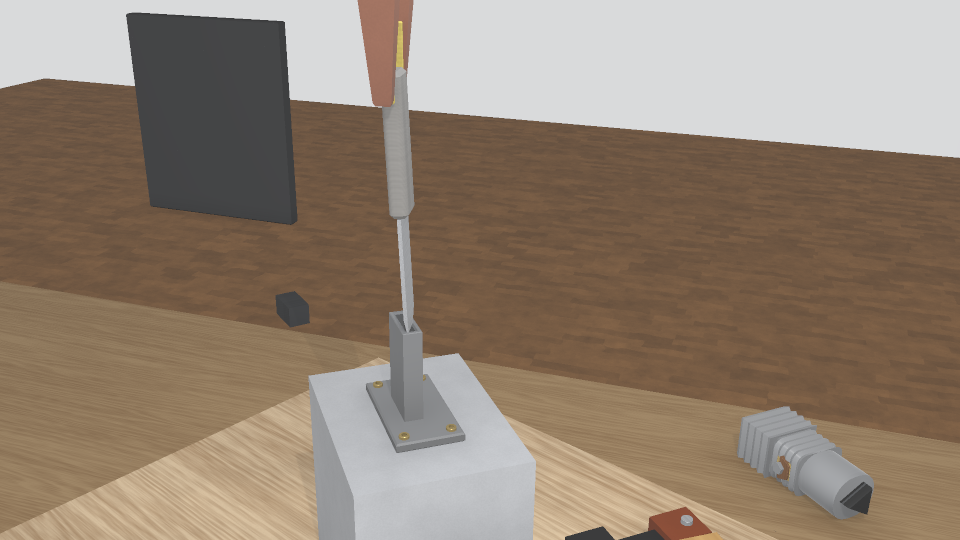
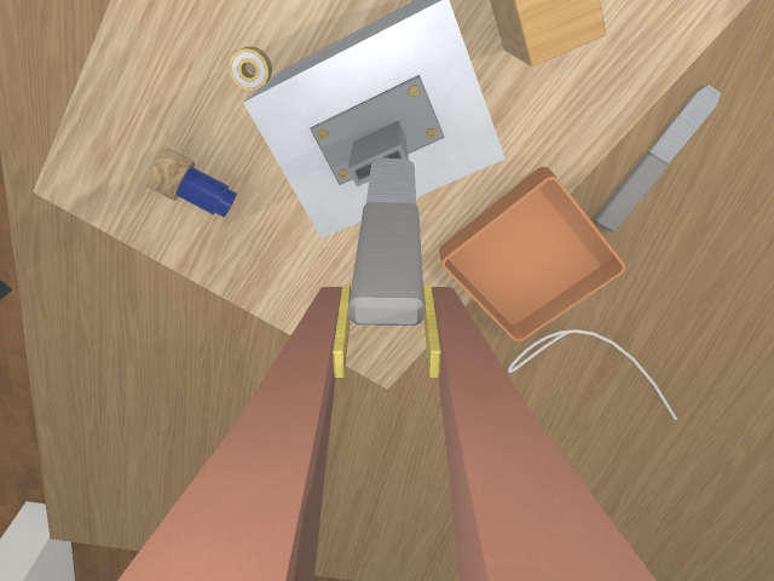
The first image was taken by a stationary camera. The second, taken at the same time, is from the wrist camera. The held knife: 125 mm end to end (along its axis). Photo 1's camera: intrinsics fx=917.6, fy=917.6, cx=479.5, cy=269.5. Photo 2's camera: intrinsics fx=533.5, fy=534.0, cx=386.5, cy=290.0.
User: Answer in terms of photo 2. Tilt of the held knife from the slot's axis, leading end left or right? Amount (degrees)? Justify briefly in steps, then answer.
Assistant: Leading end at (393, 159)
50 mm back along its center line: (391, 203)
If it were straight, that would be at (394, 197)
The difference has a component of 3.2 px left
At about 2.59 px/mm, that's 3.2 / 2.59 = 1.2 mm
Its back end leans asin(1.2 / 50) = 1° that way, so its leading end points right
So: 1 deg right
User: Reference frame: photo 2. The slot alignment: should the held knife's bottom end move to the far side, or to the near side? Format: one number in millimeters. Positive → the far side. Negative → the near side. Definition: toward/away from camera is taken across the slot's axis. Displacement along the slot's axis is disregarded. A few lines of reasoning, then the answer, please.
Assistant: Photo 2: leading end at (393, 159), slot at (378, 166)
Photo 1: leading end at (409, 327), slot at (405, 321)
Let g be the gap along the axis, d the offset away from photo 2's camera, and s the offset to the right in photo 2
s ≈ 7.0 mm
In photo 2 it looks -3.6 mm out along the axis: 0.3 g + 0.95 d - 0.04 s = -3.6
In photo 1 it looks -2.9 mm out along the axis: 0.9 g + 0.08 d - 0.42 s = -2.9
Solving: g = 0.4 mm, d = -3.6 mm
So: +3.6
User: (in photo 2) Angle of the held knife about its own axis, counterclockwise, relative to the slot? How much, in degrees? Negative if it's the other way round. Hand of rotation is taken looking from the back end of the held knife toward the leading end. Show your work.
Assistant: Across its leading end, its midline runs from (380, 159) to (406, 159)
Matched to the slot, that would run from (381, 164) to (405, 153)
So it's rolled about 25° clockwise
So: -25
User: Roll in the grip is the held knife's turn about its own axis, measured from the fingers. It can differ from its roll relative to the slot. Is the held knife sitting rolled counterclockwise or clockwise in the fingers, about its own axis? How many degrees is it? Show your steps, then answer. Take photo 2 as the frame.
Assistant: Across its leading end, its midline runs from (380, 159) to (406, 159)
Square in the fingers, that would run from (380, 159) to (406, 159)
So it's rolled about 0°
So: 0 deg
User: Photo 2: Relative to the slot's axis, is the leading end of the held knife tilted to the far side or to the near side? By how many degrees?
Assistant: 3 deg to the near side
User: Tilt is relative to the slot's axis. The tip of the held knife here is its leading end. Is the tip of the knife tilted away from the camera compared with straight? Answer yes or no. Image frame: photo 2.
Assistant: no
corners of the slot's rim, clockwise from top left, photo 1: (395, 313), (403, 312), (415, 330), (406, 331)
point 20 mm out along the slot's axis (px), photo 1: (404, 284)
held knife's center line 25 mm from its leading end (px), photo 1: (406, 279)
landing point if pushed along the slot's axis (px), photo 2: (393, 159)
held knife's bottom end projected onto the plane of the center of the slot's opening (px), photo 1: (409, 328)
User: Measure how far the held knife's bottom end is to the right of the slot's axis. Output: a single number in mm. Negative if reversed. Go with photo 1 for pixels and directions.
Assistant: +2.2
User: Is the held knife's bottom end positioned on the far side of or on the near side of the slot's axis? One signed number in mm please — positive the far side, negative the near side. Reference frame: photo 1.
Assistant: -7.5
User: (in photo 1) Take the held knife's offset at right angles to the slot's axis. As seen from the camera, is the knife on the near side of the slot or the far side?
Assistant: near
